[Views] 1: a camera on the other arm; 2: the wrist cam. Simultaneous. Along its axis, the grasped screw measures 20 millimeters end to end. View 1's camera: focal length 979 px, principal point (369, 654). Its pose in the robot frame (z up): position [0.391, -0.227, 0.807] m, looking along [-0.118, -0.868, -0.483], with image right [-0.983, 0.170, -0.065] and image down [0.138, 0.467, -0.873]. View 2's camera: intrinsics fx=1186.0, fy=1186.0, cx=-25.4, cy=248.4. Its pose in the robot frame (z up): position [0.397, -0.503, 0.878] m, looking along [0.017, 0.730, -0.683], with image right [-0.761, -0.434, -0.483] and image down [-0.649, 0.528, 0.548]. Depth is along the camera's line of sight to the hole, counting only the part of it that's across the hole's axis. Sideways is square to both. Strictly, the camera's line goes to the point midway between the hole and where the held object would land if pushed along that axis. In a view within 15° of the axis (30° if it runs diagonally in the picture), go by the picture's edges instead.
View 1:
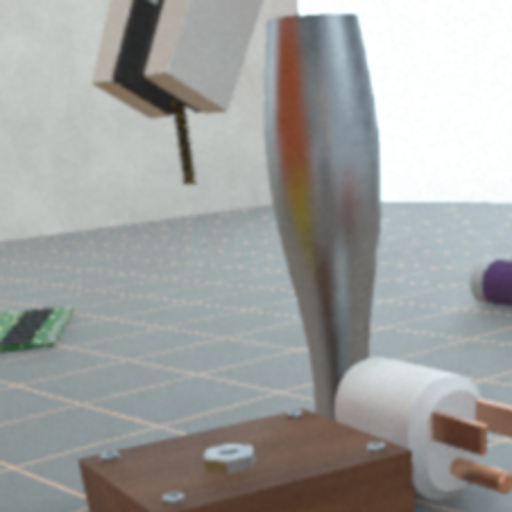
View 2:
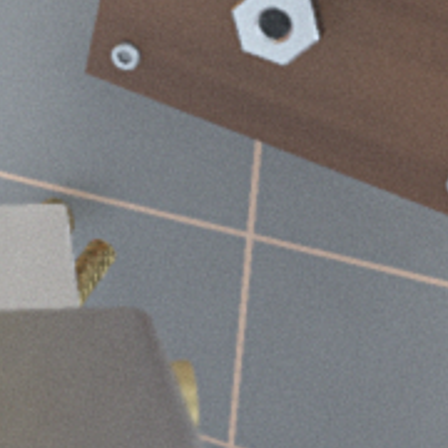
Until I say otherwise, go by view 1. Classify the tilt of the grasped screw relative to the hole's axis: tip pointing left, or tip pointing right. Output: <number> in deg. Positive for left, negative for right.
-0.1

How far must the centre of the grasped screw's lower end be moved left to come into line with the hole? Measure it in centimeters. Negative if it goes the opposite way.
-0.02

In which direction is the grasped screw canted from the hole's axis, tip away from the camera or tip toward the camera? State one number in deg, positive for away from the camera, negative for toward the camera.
-0.1

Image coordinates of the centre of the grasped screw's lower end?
(189, 184)

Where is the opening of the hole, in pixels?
(228, 451)

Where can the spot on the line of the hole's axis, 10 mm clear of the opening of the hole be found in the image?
(221, 403)

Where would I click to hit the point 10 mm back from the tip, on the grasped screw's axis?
(181, 122)

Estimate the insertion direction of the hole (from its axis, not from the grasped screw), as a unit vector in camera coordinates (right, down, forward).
[0.06, 0.87, 0.48]

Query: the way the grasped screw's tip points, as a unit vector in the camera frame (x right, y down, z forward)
[0.07, 0.87, 0.48]

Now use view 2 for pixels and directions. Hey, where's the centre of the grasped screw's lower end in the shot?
(102, 251)

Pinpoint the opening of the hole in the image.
(273, 25)

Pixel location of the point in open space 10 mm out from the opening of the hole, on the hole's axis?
(246, 61)

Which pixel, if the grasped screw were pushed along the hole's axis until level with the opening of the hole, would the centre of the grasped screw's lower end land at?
(271, 25)

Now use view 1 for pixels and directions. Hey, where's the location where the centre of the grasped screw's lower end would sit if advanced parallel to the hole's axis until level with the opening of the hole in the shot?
(227, 451)
